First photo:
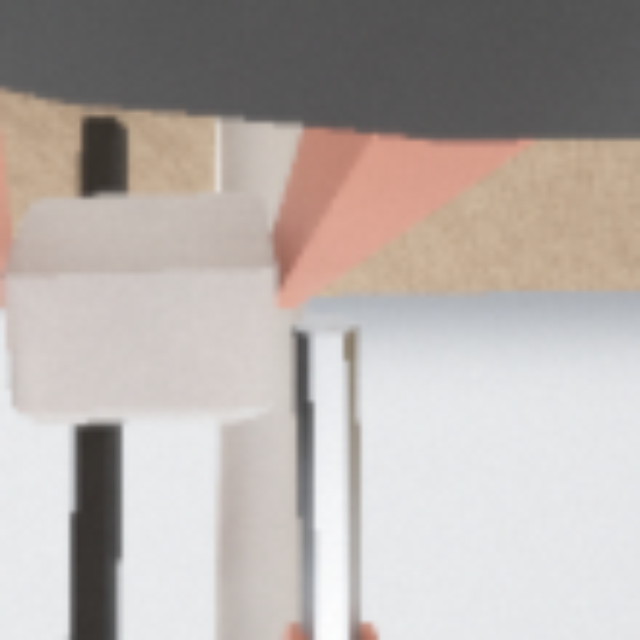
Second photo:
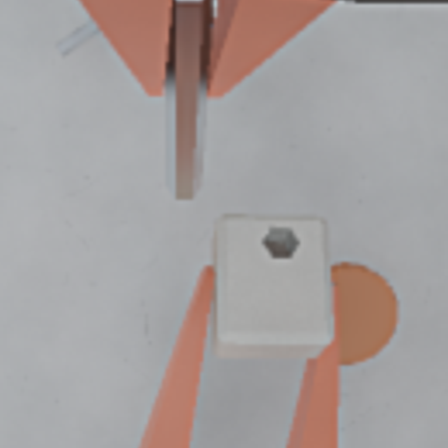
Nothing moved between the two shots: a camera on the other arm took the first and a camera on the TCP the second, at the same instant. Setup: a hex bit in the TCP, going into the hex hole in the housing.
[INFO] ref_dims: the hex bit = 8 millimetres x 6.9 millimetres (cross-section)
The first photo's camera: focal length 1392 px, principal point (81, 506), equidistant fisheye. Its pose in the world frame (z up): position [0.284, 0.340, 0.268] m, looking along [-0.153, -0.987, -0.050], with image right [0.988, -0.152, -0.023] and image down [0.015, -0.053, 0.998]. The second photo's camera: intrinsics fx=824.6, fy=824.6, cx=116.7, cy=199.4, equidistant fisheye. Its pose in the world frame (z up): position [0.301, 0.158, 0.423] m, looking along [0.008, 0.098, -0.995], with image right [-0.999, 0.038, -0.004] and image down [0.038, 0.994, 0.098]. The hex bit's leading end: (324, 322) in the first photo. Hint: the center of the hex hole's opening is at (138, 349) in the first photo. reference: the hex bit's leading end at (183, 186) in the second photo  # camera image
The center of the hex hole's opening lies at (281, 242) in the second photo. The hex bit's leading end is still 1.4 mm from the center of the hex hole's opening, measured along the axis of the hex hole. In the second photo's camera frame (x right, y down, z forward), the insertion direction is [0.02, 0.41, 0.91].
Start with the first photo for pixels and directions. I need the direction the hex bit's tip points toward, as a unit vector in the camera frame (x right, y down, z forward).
[-0.09, -0.89, -0.44]
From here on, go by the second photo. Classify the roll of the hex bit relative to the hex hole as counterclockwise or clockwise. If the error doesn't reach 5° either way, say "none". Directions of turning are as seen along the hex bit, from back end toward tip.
none
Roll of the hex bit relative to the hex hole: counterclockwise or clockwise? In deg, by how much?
0.0°
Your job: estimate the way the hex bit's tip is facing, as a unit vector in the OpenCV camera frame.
[0.06, 0.41, 0.91]
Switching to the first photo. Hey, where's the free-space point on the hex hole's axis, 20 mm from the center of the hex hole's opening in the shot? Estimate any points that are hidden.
(144, 508)
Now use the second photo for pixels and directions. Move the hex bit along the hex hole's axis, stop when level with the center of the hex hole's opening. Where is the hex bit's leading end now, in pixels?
(183, 189)
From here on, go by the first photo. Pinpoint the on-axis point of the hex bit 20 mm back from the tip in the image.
(328, 472)
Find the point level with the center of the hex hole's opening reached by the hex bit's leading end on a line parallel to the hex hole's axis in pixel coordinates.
(324, 311)
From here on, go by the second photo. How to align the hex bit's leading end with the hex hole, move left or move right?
right
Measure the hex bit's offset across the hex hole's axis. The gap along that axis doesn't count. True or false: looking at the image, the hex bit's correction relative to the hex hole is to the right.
True
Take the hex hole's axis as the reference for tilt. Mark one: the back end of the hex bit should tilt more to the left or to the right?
right
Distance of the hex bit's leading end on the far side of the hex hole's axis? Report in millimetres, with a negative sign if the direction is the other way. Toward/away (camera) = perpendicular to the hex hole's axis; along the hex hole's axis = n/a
6.2
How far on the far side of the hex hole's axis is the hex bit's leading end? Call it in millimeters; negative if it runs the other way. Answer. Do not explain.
6.2
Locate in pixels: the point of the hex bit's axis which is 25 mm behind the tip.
(185, 134)
